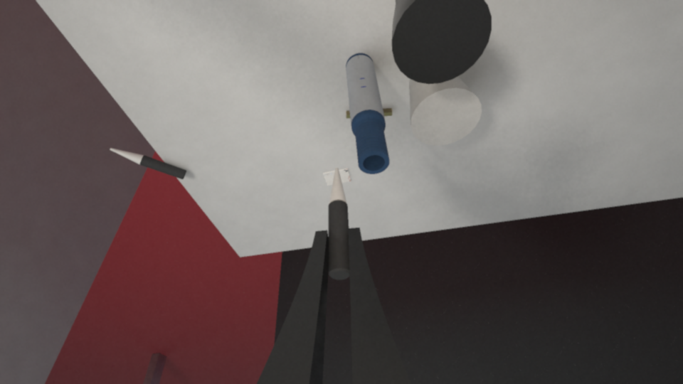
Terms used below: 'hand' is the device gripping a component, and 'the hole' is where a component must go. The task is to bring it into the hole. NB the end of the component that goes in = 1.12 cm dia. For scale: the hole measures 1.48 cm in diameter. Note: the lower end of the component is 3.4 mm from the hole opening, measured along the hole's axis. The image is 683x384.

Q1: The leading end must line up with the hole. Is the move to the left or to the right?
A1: right
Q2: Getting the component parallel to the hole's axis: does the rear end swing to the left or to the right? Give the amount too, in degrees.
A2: 1° right
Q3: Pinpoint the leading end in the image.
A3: (336, 168)
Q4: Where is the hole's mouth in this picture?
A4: (373, 163)
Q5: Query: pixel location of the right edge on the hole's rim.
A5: (384, 162)
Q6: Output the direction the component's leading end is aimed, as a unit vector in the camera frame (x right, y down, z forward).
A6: [-0.03, -0.75, 0.66]
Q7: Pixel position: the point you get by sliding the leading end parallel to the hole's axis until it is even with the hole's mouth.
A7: (336, 165)
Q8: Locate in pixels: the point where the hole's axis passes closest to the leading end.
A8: (374, 166)
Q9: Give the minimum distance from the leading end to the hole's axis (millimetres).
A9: 25.1
